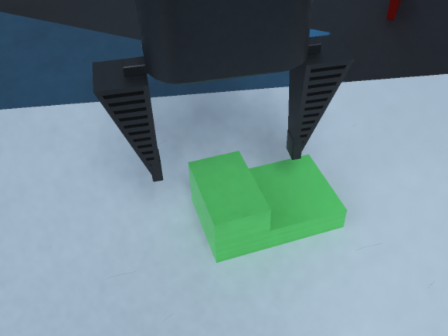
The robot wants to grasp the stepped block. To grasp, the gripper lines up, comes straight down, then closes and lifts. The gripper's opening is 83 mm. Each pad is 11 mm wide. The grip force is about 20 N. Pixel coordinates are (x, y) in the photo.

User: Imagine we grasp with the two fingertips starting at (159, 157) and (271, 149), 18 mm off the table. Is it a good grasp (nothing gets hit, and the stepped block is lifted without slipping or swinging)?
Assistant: No.
